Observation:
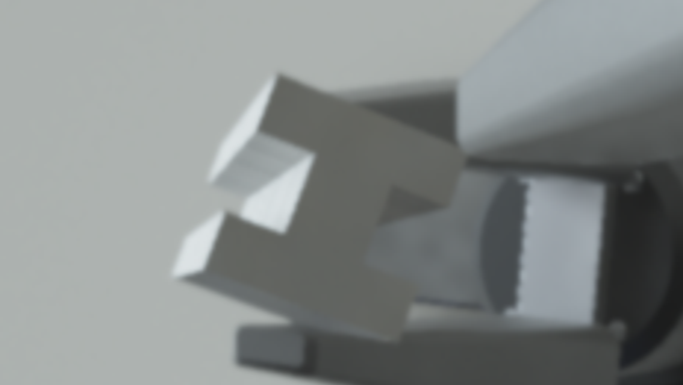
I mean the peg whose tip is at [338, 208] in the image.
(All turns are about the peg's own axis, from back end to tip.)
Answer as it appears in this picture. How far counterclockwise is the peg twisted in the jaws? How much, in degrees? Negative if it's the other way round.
-16
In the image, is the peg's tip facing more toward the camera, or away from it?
Toward
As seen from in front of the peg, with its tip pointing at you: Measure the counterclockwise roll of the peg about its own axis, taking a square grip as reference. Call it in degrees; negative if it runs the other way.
-16
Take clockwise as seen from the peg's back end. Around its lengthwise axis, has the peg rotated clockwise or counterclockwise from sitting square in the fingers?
Counterclockwise
